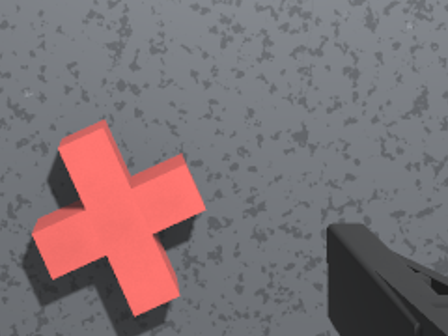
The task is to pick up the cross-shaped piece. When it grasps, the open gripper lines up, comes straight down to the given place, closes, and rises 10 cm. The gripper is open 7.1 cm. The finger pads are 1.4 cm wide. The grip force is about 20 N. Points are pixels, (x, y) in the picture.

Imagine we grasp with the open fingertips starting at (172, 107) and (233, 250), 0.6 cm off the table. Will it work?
Yes
